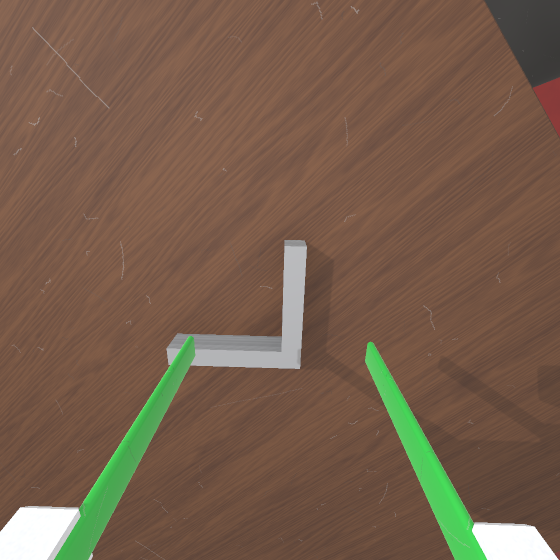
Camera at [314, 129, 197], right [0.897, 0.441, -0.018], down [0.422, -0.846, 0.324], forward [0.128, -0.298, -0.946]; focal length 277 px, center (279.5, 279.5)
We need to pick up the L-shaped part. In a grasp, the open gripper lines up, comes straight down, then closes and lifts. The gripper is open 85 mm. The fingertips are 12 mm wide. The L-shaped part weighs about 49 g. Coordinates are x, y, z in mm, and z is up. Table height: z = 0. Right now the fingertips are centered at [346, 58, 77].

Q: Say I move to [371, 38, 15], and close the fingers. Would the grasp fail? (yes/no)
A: no
